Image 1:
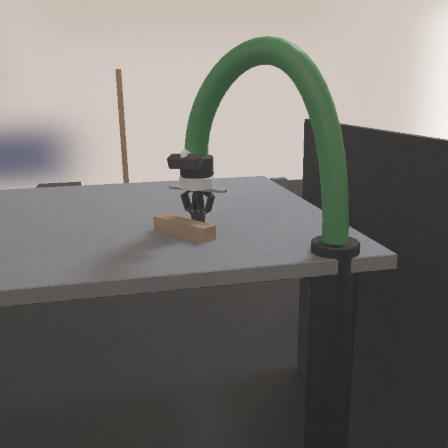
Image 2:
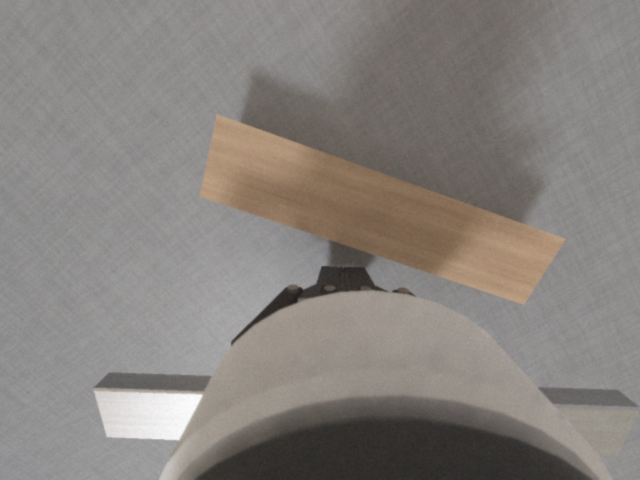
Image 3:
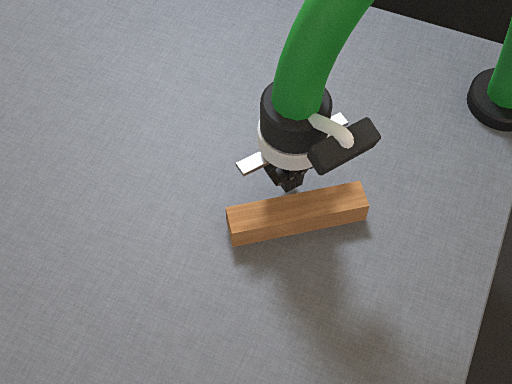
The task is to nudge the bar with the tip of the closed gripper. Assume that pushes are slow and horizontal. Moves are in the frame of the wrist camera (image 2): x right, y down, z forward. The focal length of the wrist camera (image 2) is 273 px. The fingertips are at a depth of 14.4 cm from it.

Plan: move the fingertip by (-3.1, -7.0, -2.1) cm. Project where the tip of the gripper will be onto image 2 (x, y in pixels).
(276, 134)

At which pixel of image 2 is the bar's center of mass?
(377, 211)

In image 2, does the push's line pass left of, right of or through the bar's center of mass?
Left of it

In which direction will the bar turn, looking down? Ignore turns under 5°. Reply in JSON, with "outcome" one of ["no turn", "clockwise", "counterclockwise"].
{"outcome": "clockwise"}
